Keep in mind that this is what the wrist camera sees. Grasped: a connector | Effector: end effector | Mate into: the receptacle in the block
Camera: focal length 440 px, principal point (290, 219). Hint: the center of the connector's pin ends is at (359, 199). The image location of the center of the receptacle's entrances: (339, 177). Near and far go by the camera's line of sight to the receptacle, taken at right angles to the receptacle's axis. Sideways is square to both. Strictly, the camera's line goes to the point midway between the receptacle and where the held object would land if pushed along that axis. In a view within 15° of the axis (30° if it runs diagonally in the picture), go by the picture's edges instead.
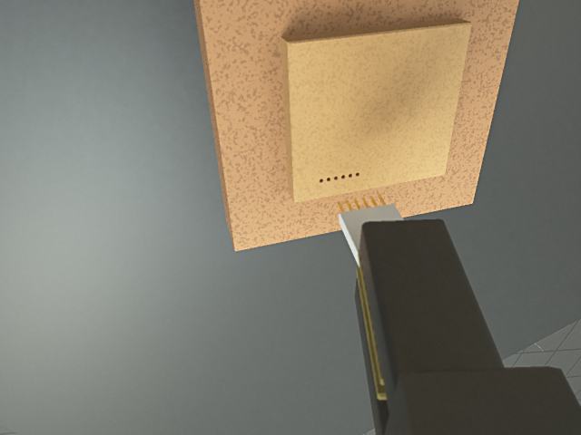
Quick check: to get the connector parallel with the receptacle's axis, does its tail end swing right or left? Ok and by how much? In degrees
7 deg right

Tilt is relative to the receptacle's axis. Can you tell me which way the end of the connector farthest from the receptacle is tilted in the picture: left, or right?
Left
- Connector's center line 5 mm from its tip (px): (364, 209)
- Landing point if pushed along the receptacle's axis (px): (339, 174)
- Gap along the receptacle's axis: 16.1 mm
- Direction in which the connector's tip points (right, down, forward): [-0.21, -0.64, 0.74]
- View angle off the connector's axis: 43 deg

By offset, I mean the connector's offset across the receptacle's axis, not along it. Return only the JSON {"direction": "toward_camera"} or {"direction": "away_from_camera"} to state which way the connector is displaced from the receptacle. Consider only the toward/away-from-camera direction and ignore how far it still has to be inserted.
{"direction": "toward_camera"}

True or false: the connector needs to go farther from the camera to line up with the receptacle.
True

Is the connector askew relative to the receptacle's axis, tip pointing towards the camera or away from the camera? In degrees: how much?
3 deg towards
